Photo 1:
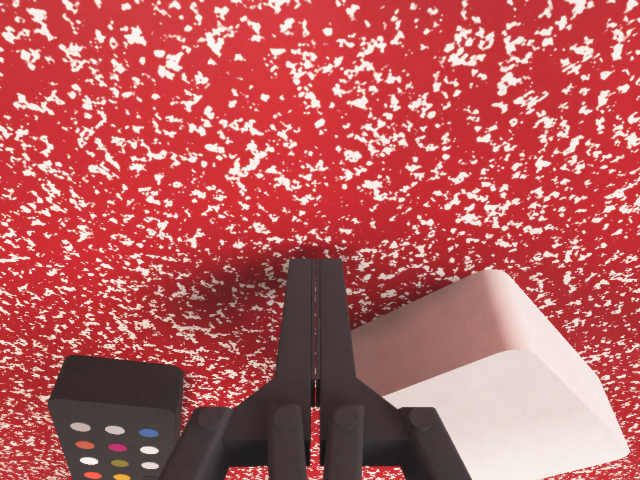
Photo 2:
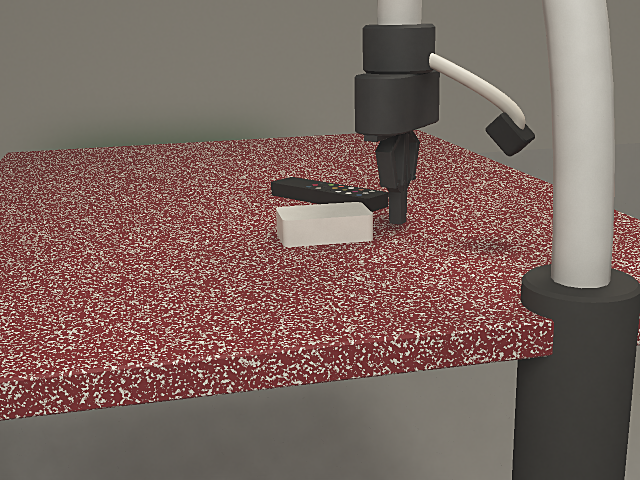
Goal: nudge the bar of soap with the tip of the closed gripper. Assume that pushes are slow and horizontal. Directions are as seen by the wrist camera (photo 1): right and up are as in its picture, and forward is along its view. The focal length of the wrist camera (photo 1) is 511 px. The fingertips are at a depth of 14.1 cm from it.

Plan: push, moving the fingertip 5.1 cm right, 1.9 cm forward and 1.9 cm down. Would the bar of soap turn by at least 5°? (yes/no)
yes

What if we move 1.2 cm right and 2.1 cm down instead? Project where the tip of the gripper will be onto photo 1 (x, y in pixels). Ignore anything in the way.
(359, 349)
